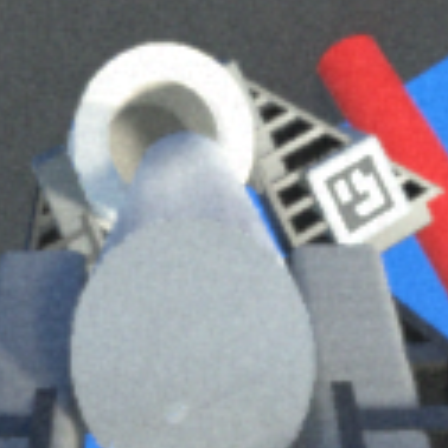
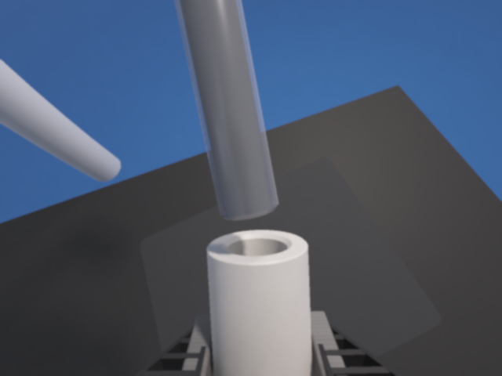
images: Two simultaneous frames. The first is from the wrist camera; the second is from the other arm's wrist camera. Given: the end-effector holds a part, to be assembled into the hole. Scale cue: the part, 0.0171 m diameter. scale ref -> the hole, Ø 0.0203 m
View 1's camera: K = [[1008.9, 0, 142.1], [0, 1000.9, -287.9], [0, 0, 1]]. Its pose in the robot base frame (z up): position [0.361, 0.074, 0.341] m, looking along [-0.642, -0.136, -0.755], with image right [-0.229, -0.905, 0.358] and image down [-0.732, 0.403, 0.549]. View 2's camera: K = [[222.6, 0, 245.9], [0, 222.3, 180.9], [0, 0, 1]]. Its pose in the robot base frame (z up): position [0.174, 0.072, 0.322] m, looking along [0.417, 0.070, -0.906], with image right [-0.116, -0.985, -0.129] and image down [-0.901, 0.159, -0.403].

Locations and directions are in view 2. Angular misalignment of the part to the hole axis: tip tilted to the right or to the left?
right
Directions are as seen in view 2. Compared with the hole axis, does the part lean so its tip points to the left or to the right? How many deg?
right, 8°
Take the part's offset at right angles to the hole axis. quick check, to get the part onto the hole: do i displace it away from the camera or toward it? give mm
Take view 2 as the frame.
away from the camera, 8.8 mm
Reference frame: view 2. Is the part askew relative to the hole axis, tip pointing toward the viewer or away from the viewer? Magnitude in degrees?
away, 4°
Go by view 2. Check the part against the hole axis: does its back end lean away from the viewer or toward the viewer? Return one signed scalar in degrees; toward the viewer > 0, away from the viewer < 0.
4
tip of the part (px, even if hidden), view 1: (185, 186)
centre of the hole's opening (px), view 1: (163, 136)
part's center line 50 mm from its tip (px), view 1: (187, 232)
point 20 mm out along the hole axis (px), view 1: (173, 127)
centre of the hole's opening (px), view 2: (256, 243)
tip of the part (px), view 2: (249, 211)
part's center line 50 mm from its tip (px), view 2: (214, 31)
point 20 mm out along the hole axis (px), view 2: (253, 183)
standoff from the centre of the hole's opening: 12.3 mm
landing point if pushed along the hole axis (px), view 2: (251, 253)
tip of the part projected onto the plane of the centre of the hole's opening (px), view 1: (179, 188)
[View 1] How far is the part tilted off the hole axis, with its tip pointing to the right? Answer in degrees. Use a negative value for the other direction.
6
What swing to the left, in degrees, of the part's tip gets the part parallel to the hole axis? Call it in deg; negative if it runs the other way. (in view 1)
6
